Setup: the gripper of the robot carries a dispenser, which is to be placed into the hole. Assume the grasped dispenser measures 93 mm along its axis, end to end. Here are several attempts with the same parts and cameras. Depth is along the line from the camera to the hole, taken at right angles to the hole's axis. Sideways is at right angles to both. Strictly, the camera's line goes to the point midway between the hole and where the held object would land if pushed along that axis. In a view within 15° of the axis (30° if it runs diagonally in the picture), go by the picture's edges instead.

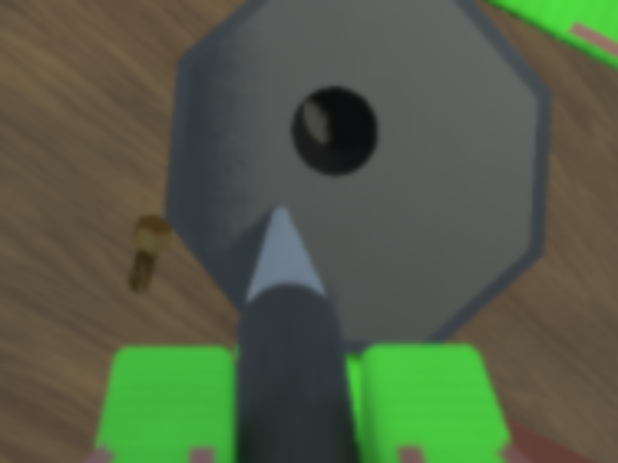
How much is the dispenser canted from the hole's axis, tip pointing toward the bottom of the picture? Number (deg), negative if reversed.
-10
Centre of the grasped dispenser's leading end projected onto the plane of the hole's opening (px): (282, 211)

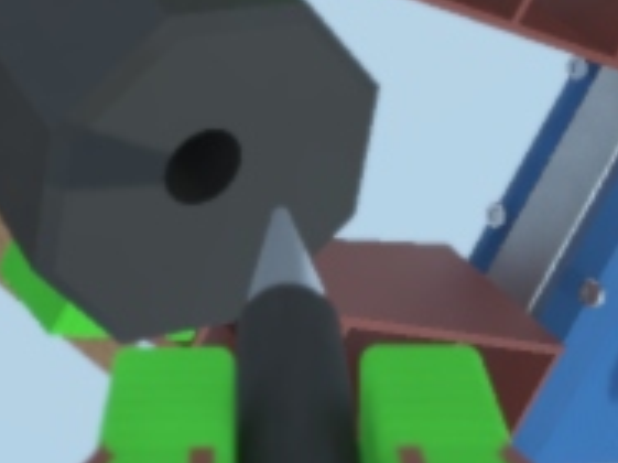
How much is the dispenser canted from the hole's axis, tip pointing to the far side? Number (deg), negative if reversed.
32
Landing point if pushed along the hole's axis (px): (236, 163)
